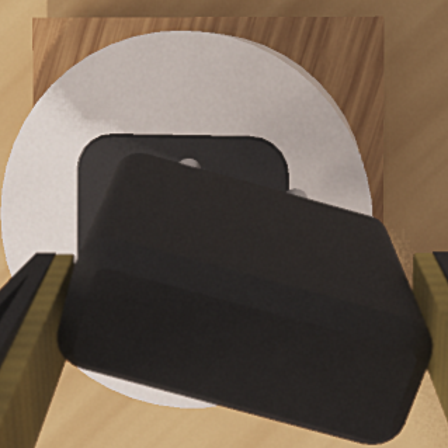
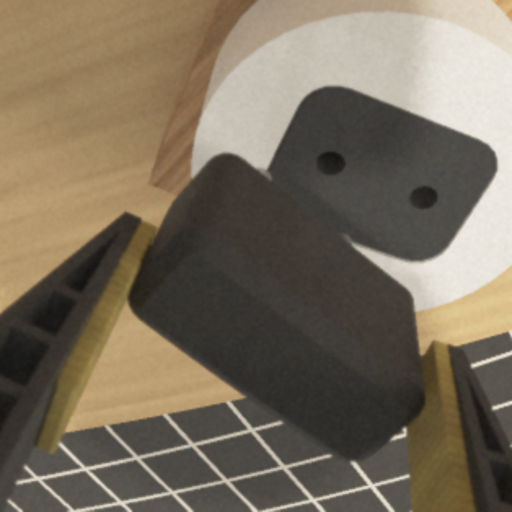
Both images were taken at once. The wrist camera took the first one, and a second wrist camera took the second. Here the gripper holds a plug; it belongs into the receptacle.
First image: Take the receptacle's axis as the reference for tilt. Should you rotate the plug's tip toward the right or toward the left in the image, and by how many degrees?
Toward the right, 6°
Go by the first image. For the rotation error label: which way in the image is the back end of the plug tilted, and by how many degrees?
Right, 6°
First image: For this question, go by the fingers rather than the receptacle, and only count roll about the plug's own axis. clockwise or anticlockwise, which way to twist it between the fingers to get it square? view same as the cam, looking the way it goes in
anticlockwise
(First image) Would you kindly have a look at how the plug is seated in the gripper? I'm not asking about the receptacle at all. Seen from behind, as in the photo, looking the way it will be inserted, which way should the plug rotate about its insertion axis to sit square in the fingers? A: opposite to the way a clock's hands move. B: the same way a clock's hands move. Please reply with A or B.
A
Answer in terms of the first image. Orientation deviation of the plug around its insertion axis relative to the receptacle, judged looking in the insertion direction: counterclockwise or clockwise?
clockwise
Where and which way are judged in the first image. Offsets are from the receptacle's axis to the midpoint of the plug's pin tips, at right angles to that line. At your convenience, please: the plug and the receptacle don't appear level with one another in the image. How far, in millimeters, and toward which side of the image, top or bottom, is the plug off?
Toward the top, 8.0 mm
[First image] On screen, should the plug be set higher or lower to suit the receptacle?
lower
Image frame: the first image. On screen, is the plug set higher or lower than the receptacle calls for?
higher
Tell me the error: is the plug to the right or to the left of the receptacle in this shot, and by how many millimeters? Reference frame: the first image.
To the right, 11.9 millimeters
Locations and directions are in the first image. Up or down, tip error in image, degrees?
Up 12°
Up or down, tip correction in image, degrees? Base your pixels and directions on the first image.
Down 12°
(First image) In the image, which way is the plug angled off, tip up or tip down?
Tip up
